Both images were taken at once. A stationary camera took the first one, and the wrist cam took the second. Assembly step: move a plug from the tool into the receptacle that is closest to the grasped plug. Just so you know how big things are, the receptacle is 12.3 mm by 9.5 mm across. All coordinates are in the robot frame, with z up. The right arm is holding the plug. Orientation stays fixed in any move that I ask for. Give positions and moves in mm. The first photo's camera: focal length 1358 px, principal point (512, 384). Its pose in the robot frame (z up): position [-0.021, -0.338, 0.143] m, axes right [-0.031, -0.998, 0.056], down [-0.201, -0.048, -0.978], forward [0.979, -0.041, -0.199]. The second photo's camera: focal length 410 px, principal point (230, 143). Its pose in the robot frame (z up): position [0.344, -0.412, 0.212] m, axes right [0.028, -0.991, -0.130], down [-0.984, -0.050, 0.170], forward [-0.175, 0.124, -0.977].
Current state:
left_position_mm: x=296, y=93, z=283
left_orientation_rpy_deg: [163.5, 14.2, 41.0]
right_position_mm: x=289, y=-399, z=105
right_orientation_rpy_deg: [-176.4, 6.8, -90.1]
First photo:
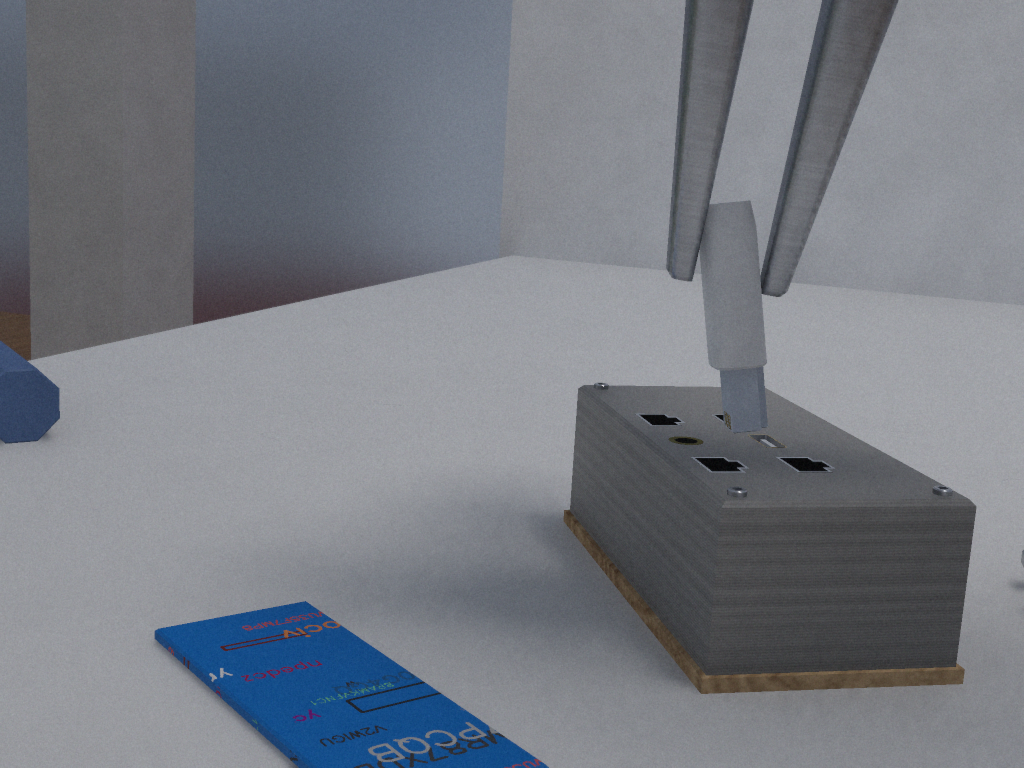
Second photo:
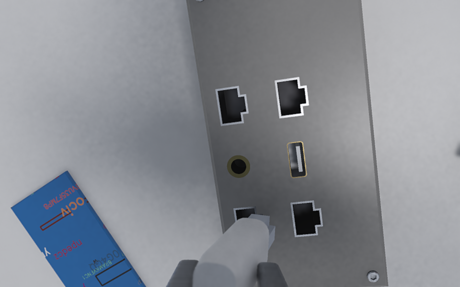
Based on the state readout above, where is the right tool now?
x=289, y=-399, z=105
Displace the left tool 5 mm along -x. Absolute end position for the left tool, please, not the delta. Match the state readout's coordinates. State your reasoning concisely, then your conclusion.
Now at x=296, y=93, z=283
Move by x=-5, y=0, z=0
x: 296 - 5 = 291
y: 93 + 0 = 93
z: 283 + 0 = 283
=> x=291, y=93, z=283
